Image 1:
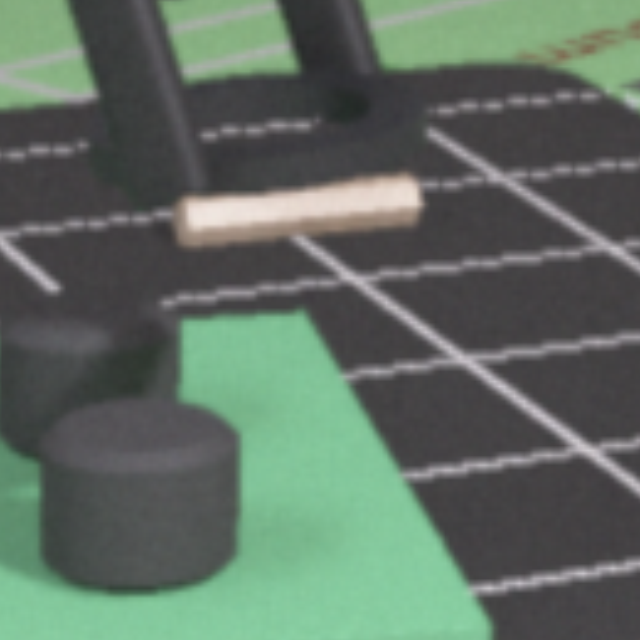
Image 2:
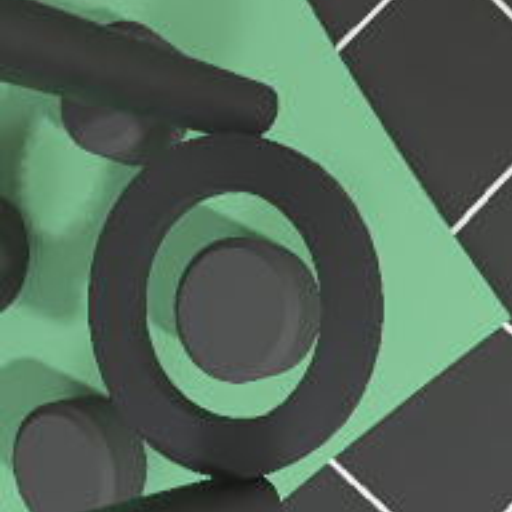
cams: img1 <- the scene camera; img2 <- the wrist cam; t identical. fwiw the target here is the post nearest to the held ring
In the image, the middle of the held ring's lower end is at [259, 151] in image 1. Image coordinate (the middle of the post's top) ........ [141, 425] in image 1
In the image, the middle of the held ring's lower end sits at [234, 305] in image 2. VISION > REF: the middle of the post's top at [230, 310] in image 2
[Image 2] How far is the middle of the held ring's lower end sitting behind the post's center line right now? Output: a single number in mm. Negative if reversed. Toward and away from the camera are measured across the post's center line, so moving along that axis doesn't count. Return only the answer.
-15
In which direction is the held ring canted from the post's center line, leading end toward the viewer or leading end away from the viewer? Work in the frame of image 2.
toward
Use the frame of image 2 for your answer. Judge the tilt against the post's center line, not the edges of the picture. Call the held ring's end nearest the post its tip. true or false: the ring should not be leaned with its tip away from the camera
false
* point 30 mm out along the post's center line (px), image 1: [143, 191]
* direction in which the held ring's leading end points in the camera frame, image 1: [0.03, 0.99, 0.16]
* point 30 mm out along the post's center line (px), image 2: [155, 311]
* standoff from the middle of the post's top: 37 mm
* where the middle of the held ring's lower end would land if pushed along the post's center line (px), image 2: [312, 305]
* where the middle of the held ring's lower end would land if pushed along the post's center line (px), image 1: [254, 439]
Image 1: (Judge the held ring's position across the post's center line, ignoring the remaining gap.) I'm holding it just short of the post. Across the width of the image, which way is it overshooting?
To the right.
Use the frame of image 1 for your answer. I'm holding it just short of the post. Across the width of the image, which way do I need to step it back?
To the left.
